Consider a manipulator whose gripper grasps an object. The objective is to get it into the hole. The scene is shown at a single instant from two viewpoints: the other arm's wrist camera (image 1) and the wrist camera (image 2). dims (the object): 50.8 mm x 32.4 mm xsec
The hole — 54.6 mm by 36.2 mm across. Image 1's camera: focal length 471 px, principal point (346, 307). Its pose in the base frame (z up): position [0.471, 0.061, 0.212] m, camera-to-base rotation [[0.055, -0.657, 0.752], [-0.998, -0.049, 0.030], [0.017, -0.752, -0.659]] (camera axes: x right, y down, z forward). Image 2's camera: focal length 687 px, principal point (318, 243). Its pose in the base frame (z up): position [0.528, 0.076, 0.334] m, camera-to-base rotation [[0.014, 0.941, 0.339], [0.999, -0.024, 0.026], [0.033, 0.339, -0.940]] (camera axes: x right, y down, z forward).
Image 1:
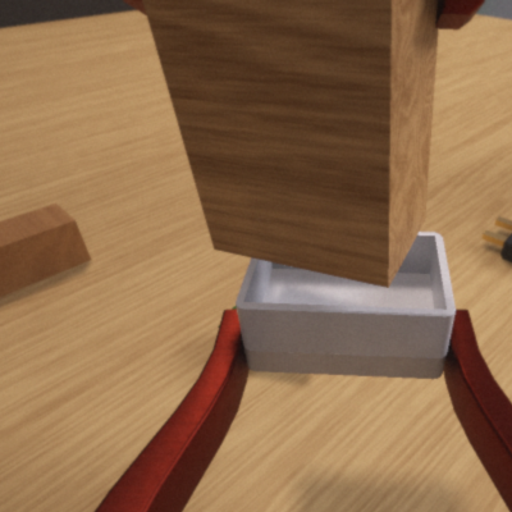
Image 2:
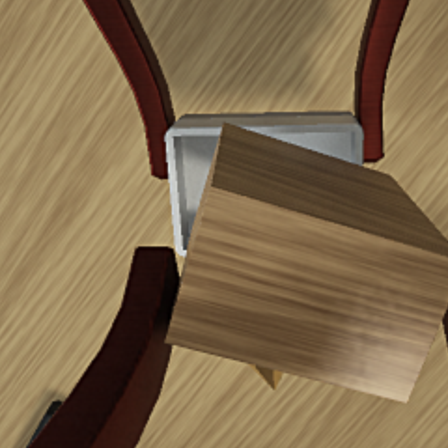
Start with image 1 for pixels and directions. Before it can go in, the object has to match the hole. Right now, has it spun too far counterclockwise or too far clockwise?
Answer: clockwise
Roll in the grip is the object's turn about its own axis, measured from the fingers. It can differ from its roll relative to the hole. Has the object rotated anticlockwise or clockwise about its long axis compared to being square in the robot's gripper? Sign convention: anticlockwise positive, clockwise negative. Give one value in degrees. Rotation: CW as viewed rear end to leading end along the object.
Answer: -20
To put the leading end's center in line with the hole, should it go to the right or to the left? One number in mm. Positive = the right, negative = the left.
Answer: 7.4
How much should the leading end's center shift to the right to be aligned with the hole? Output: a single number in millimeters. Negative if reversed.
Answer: 7.4
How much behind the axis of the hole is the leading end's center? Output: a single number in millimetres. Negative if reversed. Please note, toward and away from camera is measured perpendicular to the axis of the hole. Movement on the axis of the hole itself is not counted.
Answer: 0.6
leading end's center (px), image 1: (321, 235)
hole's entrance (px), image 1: (347, 265)
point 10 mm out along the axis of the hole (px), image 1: (348, 237)
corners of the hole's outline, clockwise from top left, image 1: (267, 230), (435, 235), (447, 309), (243, 301)
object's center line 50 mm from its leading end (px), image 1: (301, 35)
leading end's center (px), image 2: (291, 201)
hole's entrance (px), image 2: (267, 192)
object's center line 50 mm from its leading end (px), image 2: (305, 259)
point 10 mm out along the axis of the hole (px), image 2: (266, 201)
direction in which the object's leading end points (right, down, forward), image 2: [-0.10, -0.32, 0.94]
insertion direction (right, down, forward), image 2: [-0.05, -0.34, 0.94]
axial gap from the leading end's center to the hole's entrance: 10.4 mm
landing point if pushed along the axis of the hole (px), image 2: (291, 191)
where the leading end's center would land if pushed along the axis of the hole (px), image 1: (323, 265)
